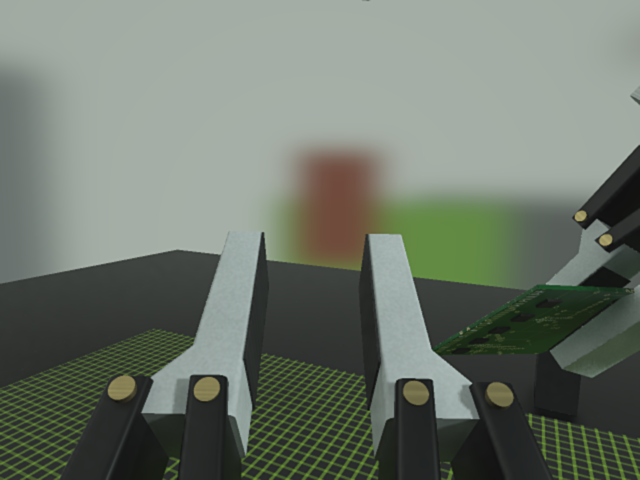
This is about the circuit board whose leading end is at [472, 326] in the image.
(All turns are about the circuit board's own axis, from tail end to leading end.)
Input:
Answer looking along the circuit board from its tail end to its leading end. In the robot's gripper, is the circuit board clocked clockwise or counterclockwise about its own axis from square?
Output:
counterclockwise
